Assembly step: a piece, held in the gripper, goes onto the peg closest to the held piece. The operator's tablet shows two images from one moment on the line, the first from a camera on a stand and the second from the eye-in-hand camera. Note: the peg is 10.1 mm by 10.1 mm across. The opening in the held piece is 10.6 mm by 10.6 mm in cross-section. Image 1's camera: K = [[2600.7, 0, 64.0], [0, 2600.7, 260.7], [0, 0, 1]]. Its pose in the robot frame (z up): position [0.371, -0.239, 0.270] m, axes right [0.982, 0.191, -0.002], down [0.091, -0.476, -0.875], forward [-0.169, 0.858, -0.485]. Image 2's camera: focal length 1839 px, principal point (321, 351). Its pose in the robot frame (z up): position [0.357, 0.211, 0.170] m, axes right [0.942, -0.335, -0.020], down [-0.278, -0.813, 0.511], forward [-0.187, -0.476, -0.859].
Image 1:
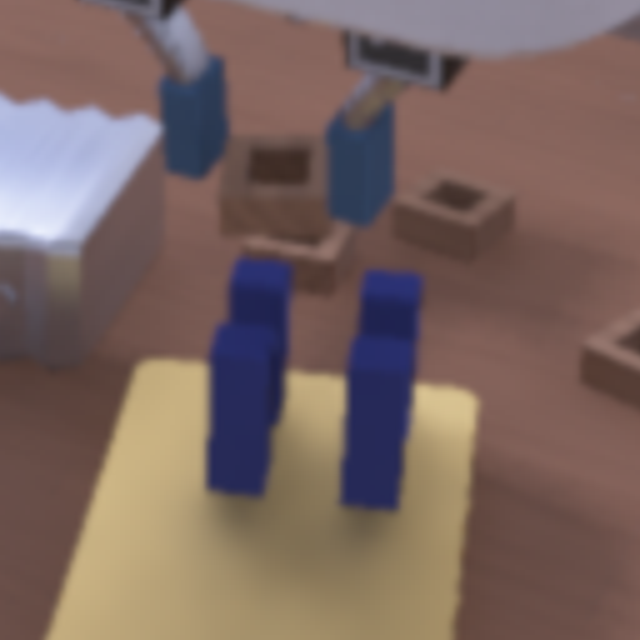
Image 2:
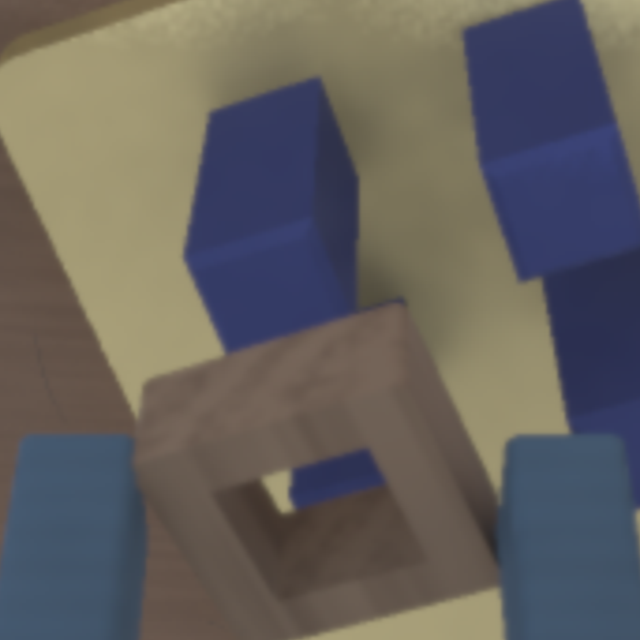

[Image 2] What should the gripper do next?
Swing the piece's tail end 9 degrees toward the camera, pivoting on its leading end. Turn it 3 degrees clockwise, as seen from its tail end. Shift the piece 4 mm left and 2 mm toward the camera. Then guide it straight on.
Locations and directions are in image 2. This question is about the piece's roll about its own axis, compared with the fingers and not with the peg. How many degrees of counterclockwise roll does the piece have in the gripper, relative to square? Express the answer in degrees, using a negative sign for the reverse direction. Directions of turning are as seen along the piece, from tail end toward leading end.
22
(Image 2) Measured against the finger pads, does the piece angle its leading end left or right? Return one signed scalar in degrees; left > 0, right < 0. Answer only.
-1
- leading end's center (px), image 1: (279, 206)
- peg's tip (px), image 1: (260, 271)
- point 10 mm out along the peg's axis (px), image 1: (262, 220)
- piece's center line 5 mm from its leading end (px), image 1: (278, 182)
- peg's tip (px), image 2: (270, 300)
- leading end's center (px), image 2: (323, 439)
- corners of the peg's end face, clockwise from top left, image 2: (197, 270), (304, 237), (342, 331), (237, 362)
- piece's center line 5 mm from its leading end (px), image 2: (321, 491)
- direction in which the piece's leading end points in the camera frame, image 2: [0.02, -0.63, 0.77]
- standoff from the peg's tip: 15 mm
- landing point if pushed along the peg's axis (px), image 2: (327, 328)
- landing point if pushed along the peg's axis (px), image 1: (276, 283)
